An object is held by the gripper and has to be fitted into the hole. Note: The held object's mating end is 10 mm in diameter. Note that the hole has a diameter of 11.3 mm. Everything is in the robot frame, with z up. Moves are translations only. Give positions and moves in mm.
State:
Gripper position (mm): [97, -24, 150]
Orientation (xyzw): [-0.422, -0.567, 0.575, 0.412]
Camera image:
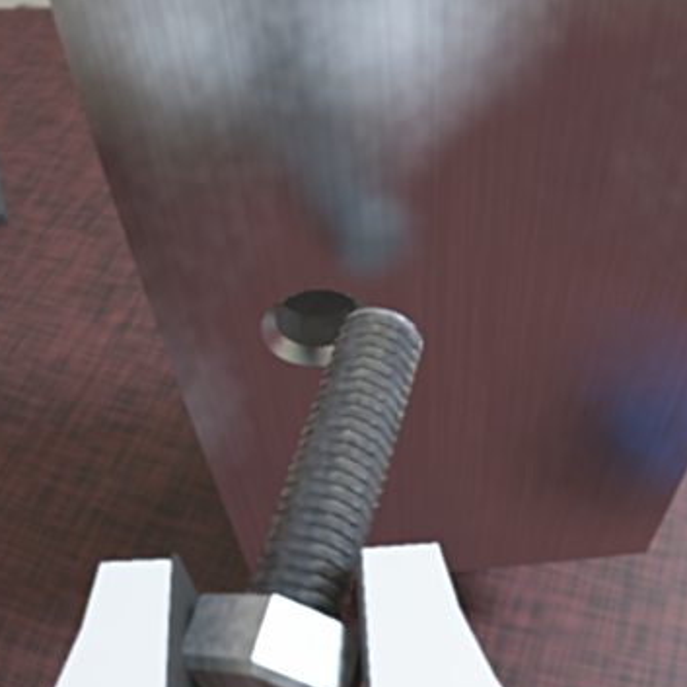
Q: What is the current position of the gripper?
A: [97, -24, 150]
